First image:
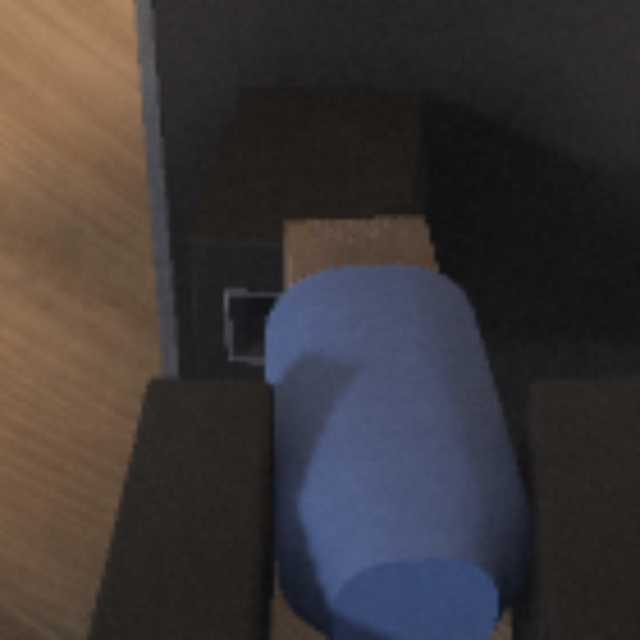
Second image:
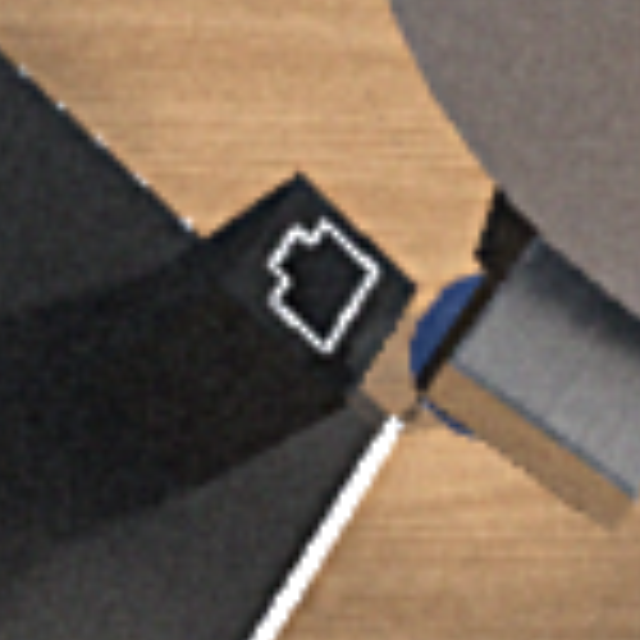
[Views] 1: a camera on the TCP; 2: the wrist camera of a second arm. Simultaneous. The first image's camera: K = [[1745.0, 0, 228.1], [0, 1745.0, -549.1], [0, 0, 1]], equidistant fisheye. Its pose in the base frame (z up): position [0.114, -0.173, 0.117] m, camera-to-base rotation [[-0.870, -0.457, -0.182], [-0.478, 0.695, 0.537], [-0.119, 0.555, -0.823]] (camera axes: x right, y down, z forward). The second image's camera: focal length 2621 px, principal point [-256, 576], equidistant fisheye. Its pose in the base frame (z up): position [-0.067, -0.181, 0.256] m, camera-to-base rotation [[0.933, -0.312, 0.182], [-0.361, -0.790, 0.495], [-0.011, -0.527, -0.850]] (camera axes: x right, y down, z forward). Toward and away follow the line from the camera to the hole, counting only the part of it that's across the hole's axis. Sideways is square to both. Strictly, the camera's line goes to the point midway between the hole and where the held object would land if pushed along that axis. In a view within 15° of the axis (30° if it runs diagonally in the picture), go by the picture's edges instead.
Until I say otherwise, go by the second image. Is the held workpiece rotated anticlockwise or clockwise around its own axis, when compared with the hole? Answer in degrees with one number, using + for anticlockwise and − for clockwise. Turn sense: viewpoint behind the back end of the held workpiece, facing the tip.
-2
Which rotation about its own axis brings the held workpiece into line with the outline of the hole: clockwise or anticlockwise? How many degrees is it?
2° anticlockwise
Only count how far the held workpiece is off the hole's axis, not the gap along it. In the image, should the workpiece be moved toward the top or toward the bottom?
Top
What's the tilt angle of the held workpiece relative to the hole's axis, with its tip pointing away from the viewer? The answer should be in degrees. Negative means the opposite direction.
8
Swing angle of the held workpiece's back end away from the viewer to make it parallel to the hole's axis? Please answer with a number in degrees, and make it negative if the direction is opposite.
8
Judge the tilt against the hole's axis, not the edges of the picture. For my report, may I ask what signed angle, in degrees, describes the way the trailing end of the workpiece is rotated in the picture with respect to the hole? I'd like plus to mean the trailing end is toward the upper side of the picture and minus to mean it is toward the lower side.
-7°
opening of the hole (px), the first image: [298, 329]
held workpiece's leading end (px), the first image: [354, 251]
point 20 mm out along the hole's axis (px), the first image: [266, 466]
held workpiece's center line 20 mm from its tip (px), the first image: [375, 373]
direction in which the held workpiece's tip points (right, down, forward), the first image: [-0.01, -0.03, 1.00]
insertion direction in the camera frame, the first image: [0.16, -0.11, 0.98]
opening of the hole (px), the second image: [324, 286]
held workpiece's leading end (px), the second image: [390, 379]
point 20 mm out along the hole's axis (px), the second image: [436, 216]
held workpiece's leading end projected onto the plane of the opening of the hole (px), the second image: [373, 388]
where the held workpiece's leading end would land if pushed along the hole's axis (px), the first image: [358, 233]
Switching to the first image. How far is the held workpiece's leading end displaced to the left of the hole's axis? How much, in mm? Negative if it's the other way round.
-3.4
